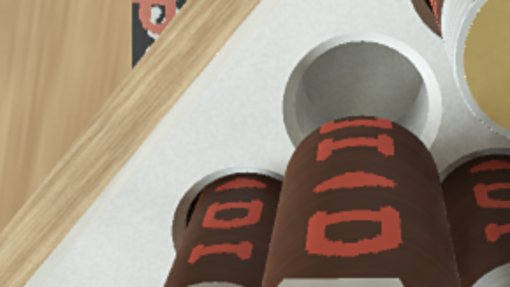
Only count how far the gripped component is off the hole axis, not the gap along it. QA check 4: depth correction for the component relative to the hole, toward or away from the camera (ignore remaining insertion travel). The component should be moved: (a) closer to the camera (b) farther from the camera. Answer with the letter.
b
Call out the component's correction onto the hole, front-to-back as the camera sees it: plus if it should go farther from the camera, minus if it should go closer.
+0.6 mm
